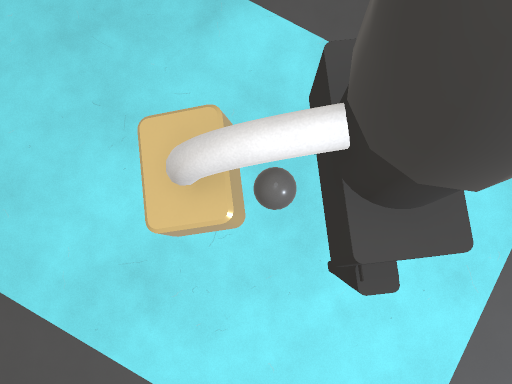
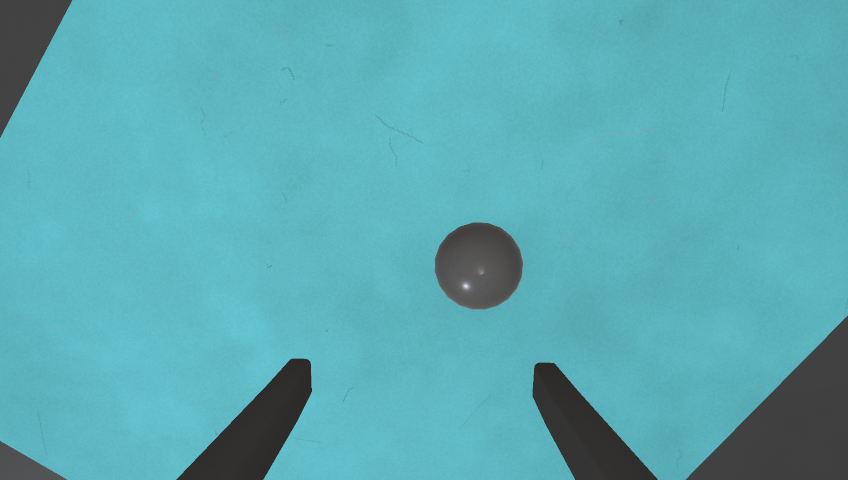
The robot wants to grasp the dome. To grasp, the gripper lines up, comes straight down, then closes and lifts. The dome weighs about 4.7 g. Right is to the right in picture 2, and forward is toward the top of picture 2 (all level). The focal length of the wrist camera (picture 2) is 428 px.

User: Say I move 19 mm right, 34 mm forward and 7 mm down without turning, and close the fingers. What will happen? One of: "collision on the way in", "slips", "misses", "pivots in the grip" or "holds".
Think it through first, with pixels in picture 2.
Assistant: Open fingertips: (370, 273) and (591, 276)
Their height above the table: 11 mm
Way in: clear.
The fingers overlap it by 4 mm from their tips.
They meet a corner or a slope.
That's too steep for friction to hold.
Answer: slips

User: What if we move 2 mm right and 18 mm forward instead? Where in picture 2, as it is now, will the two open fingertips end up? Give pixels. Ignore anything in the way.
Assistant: (314, 325) and (542, 329)

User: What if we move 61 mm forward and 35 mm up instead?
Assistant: (256, 206) and (585, 211)

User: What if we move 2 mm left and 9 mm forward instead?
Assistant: (302, 352) and (527, 356)

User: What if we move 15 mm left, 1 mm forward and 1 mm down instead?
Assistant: (267, 372) and (487, 375)
